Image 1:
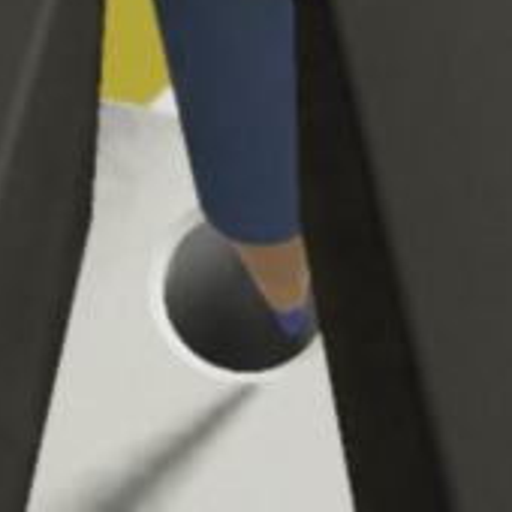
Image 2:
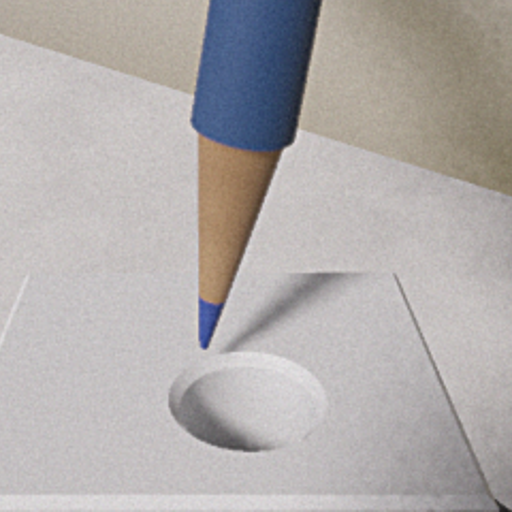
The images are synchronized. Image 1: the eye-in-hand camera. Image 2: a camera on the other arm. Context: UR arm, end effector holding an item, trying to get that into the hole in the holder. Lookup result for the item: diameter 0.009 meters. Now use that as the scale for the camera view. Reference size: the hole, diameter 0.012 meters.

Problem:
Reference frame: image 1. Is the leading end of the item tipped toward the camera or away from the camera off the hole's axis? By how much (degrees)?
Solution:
Toward, 4 degrees
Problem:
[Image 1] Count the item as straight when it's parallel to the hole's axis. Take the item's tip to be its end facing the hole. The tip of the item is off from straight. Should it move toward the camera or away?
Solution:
away
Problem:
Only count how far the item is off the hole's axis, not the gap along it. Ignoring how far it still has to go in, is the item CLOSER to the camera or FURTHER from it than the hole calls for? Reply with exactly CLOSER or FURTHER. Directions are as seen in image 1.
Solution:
CLOSER
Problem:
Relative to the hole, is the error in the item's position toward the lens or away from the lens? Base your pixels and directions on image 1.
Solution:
Toward the lens
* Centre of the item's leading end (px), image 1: [292, 328]
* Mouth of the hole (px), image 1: [246, 285]
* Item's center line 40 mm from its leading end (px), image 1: [236, 29]
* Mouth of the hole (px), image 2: [247, 397]
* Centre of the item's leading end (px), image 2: [203, 346]
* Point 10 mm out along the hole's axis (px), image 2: [247, 292]
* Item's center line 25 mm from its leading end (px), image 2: [249, 89]
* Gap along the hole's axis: 3 mm
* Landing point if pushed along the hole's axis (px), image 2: [204, 373]
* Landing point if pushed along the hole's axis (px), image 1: [290, 343]
